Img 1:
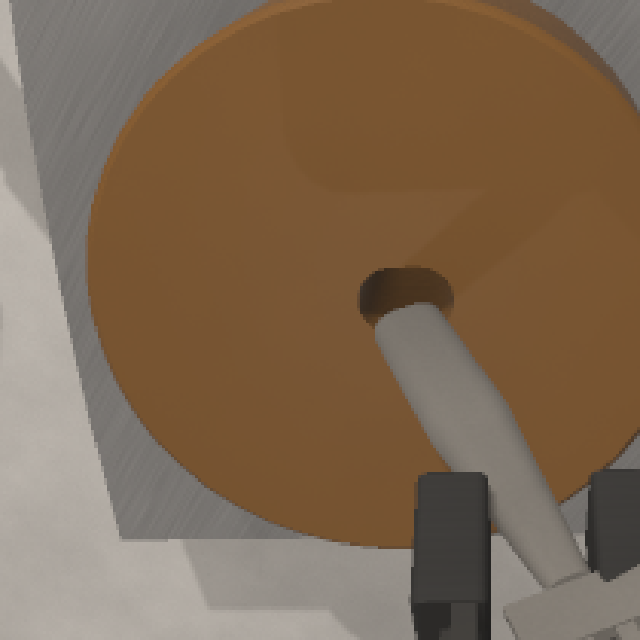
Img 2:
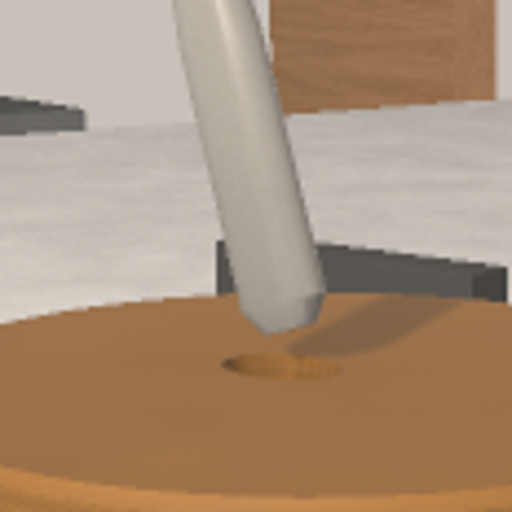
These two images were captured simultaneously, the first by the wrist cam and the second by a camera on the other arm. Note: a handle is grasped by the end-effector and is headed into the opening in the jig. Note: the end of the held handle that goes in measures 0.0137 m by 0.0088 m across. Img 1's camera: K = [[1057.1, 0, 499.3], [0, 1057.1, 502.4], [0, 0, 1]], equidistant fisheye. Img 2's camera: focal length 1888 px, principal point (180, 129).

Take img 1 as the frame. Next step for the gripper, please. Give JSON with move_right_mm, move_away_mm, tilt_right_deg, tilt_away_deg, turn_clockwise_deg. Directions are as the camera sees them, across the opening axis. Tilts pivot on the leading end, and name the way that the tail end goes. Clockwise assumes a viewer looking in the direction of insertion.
{"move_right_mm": -0.5, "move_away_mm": -1.7, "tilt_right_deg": -18, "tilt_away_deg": 5, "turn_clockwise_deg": 10}
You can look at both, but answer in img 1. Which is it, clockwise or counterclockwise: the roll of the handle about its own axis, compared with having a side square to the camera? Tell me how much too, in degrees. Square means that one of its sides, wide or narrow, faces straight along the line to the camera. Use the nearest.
clockwise, 16°
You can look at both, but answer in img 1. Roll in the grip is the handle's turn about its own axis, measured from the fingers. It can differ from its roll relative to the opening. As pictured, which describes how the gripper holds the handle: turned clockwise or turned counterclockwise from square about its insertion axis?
It's held turned counterclockwise from square.
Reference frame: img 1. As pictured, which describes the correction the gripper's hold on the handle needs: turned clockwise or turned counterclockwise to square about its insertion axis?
It needs to be turned clockwise.
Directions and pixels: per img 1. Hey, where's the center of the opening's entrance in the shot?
(405, 300)
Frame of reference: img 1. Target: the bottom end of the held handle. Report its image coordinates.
(404, 320)
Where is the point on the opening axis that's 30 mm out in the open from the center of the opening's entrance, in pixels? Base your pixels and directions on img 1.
(391, 369)
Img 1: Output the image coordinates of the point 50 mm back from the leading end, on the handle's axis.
(481, 442)
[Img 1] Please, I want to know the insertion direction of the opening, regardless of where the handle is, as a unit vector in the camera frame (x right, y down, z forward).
[0.00, -0.56, 0.83]
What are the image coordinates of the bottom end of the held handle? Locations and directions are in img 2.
(290, 329)
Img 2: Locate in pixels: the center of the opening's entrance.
(282, 366)
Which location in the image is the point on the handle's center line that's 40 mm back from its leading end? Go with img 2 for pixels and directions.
(227, 67)
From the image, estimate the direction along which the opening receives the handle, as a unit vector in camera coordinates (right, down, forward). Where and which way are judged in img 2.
[0.02, 0.99, 0.11]
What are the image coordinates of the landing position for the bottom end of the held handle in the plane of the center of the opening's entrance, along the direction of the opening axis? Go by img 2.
(290, 364)
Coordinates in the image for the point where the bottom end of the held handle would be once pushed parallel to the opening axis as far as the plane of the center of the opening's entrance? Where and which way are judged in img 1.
(406, 309)
